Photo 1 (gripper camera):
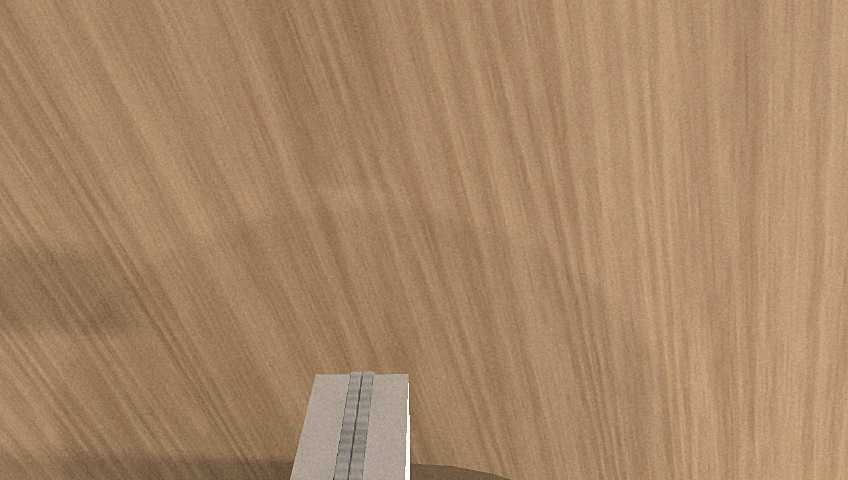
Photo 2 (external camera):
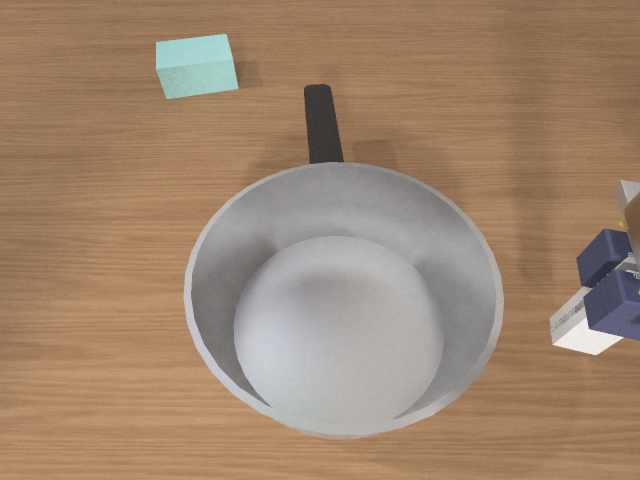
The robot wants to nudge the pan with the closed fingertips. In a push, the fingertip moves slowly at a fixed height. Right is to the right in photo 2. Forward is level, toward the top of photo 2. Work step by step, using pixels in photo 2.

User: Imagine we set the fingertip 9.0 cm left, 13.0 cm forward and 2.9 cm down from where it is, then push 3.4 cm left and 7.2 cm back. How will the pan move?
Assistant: Center of mass: (338, 293)
Path: (371, 199) to (329, 275)
Looking along the push, its line passes 1.5 cm right of the center of mass.
Pushing on the right turns it counterclockwise.
Answer: It slides, and turns counterclockwise by about 10° (seen from above).
